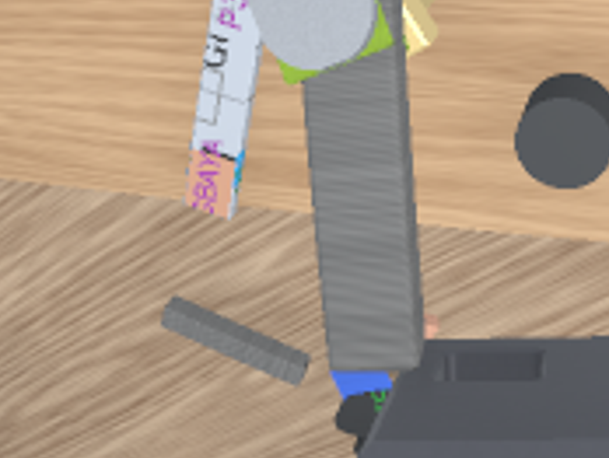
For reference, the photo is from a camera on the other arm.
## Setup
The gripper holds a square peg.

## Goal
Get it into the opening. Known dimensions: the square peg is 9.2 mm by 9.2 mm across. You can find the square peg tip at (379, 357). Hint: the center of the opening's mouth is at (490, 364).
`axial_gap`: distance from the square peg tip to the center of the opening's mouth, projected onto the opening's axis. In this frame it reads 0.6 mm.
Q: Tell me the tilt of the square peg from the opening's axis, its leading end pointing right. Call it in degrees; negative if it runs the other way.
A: 2
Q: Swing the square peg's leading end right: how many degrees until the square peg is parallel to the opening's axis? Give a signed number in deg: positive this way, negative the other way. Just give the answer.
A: -2
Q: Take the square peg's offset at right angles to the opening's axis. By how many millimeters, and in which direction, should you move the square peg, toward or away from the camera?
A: 2.1 mm toward the camera
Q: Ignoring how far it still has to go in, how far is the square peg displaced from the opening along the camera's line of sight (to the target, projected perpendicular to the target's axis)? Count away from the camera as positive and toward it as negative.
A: +2.1 mm
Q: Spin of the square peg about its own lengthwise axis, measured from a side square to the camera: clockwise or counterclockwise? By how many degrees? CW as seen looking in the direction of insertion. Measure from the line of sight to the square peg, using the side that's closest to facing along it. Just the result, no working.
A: clockwise, 9 deg
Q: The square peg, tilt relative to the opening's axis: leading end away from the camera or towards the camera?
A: away
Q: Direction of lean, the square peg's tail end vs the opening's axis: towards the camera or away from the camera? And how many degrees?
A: towards, 5 deg
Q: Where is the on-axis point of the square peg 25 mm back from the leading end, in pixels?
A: (358, 120)
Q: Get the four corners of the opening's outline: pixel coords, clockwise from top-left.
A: (444, 350), (542, 348), (540, 379), (433, 380)
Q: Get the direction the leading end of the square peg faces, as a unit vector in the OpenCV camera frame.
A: [0.05, 0.98, 0.20]
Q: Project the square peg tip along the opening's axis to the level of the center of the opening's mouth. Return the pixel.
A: (379, 362)
